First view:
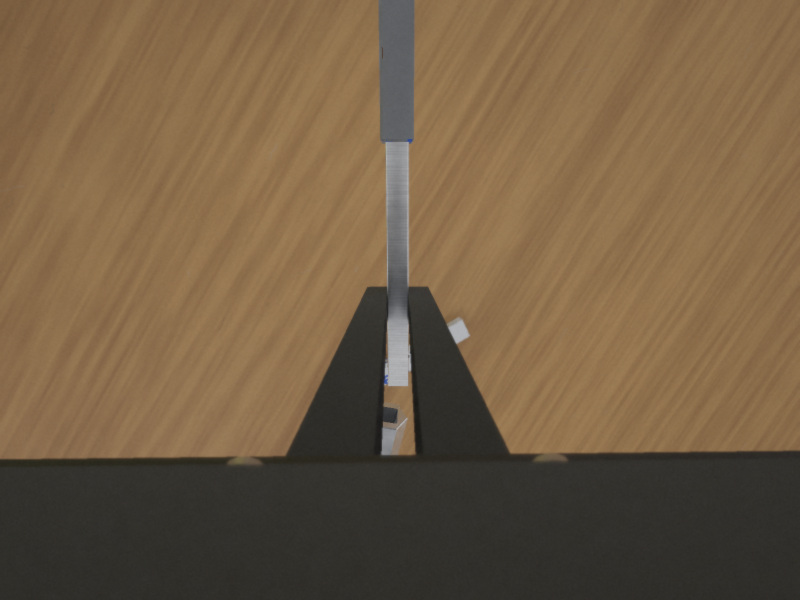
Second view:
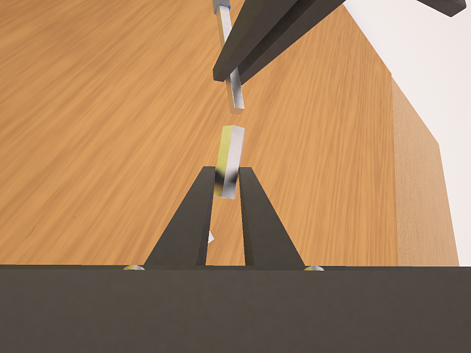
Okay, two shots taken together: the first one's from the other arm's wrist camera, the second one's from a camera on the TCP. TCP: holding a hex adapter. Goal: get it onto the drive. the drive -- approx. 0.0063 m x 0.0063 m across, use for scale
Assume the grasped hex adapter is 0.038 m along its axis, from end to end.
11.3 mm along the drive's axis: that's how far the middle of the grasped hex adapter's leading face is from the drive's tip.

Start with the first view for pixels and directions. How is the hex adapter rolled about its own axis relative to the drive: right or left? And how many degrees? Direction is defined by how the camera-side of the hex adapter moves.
Left, 1°
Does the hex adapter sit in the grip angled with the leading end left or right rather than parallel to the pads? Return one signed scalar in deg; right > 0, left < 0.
+8
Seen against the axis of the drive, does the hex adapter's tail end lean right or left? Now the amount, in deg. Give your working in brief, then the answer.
Leading end at (387, 414)
10 mm back along its center line: (382, 436)
If it were straight, that would be at (387, 442)
The difference has a component of 5.5 px left
At about 3.04 px/mm, that's 5.5 / 3.04 = 1.8 mm
Its tail end leans asin(1.8 / 10) = 10° that way, so its leading end points right
Final answer: Left, 10°
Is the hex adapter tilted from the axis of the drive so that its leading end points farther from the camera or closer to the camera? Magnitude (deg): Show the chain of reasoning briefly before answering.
Leading end at (387, 414)
10 mm back along its center line: (382, 436)
If it were straight, that would be at (387, 442)
The difference has a component of 4.4 px farther from the camera
At about 1.66 px/mm, that's 4.4 / 1.66 = 2.7 mm
Its tail end leans asin(2.7 / 10) = 16° that way, so its leading end points closer to the camera
Final answer: Closer, 16°
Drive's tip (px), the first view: (398, 381)
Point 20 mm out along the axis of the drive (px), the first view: (398, 438)
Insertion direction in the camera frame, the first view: [0.00, -0.97, -0.25]
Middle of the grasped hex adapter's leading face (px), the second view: (234, 128)
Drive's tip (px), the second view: (237, 111)
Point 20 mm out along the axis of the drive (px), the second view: (242, 144)
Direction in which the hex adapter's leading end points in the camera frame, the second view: [0.15, -0.98, 0.11]
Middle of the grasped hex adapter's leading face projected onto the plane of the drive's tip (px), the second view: (231, 110)
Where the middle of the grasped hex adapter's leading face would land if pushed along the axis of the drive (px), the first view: (386, 382)
